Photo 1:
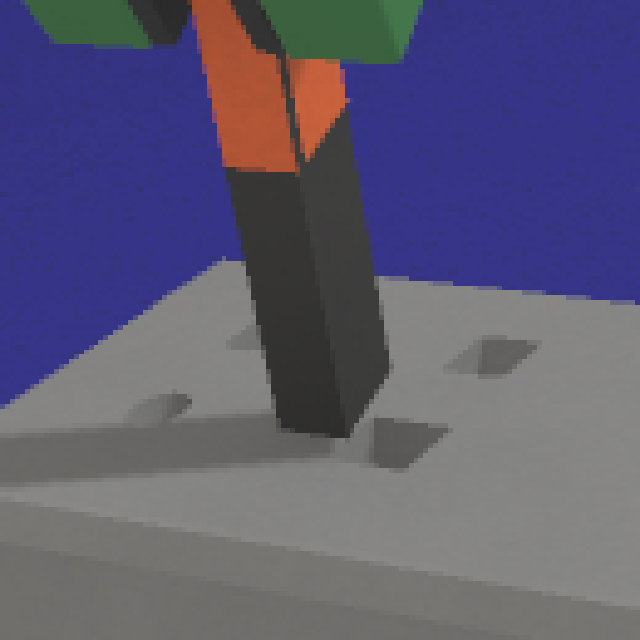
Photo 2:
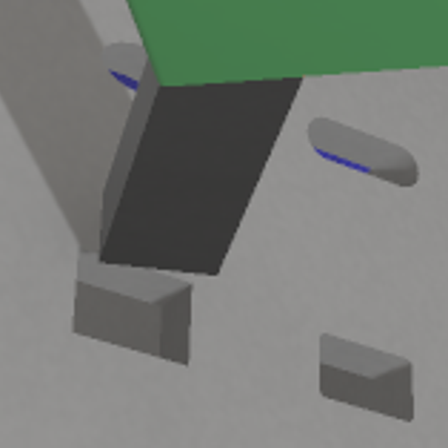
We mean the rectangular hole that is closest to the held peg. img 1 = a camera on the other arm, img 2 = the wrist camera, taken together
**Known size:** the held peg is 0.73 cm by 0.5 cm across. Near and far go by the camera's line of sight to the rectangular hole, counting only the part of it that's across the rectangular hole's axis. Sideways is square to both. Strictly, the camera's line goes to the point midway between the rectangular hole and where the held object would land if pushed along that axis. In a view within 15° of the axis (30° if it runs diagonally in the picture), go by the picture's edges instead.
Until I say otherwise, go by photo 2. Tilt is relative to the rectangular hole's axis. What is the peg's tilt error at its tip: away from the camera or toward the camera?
The tip is off by 14° away from the camera.

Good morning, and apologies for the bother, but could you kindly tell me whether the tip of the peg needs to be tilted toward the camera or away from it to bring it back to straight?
Toward

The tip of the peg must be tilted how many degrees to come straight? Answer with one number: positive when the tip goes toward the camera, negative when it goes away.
+14°

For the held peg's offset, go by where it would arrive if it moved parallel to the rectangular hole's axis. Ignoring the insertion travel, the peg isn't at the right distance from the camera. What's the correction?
Bring it closer to the camera.

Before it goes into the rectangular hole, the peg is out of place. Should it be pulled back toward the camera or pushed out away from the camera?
Pulled back

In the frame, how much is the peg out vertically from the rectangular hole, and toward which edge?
2 mm, toward the top edge

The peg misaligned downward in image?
No

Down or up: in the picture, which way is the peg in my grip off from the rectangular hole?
up

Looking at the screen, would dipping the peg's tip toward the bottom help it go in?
No
